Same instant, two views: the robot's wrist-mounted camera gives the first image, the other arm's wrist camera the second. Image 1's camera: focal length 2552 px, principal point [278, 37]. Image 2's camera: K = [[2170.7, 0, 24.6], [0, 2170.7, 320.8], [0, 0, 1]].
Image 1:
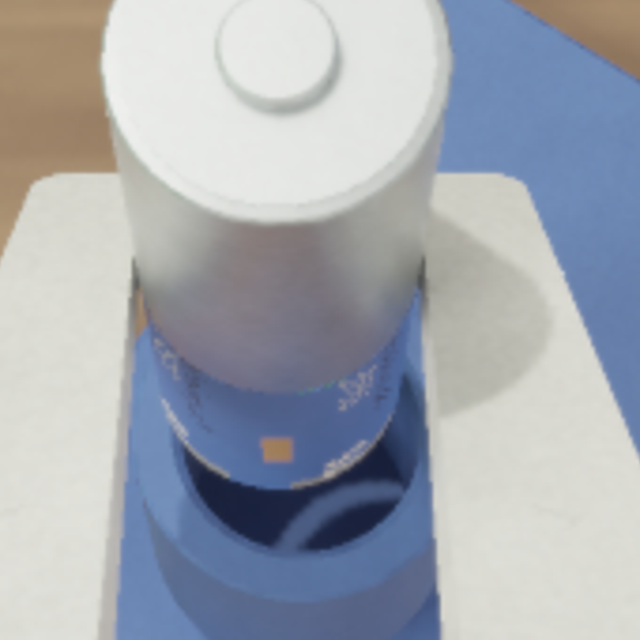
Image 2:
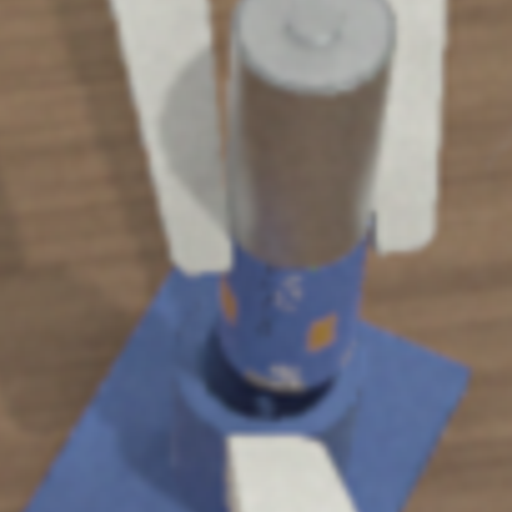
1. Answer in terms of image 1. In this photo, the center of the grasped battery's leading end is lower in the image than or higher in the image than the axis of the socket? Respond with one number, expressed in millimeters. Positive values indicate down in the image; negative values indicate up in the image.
-2.0
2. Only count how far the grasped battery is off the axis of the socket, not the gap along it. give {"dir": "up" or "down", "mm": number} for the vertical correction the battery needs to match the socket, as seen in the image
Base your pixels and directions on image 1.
{"dir": "down", "mm": 2.0}
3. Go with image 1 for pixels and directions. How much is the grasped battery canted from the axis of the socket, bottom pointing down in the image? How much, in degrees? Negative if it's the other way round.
-1
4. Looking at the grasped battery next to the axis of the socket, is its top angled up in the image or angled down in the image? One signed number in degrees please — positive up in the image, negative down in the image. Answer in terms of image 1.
-1
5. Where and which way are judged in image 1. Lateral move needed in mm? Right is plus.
1.7 mm
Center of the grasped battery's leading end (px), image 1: [279, 369]
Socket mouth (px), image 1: [301, 429]
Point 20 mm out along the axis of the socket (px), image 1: [303, 359]
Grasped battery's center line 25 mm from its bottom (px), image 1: [278, 274]
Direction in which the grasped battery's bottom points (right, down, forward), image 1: [0.00, 0.37, 0.93]
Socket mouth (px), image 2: [268, 359]
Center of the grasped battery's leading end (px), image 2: [286, 332]
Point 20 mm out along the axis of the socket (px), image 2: [275, 284]
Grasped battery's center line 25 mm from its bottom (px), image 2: [296, 229]
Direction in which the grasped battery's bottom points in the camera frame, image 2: [0.05, 0.53, 0.85]
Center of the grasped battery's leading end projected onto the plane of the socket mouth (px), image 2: [282, 369]
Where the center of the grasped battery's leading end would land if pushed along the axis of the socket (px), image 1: [279, 405]
